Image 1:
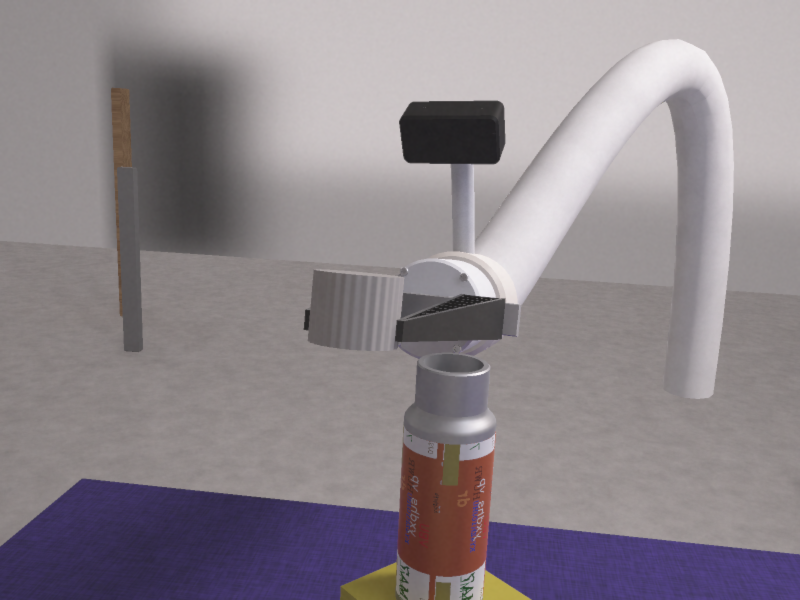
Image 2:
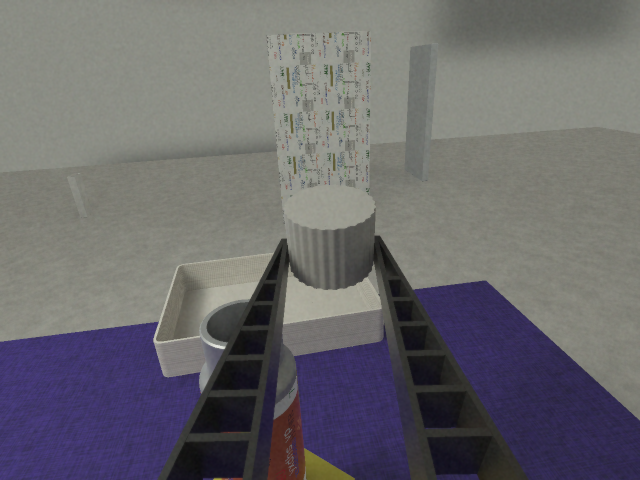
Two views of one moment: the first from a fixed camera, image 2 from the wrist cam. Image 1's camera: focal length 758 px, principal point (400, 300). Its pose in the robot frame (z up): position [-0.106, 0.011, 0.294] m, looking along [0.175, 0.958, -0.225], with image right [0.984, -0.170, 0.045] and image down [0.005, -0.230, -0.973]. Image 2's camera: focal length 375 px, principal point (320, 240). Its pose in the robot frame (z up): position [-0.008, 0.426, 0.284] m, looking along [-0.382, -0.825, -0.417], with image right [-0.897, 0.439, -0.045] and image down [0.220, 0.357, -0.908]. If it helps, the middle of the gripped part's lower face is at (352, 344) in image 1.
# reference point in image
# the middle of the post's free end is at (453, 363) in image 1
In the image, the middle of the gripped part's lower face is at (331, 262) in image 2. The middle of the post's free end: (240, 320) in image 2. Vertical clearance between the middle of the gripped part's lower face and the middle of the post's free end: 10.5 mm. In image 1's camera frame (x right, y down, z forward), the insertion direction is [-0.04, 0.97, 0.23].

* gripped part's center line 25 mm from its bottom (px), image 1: (358, 281)
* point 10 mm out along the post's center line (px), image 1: (455, 340)
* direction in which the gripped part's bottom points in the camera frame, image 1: [-0.09, 0.99, 0.06]
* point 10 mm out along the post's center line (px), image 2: (236, 298)
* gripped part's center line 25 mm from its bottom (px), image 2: (329, 211)
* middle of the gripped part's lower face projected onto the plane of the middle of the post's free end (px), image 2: (332, 283)
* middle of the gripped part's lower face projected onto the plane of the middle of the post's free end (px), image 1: (352, 369)

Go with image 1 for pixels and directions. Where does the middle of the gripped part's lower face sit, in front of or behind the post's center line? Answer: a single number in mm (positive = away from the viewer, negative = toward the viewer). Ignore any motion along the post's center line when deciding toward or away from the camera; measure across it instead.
-14.7

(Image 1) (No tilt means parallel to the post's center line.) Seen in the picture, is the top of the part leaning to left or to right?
right

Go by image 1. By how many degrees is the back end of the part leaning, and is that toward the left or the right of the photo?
2°, toward the right.

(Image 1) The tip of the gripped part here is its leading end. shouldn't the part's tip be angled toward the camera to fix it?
no

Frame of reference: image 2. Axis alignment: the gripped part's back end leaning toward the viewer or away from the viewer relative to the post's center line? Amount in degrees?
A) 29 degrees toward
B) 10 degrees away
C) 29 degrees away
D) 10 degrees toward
D

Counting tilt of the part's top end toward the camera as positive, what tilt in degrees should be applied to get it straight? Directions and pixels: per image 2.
-10°
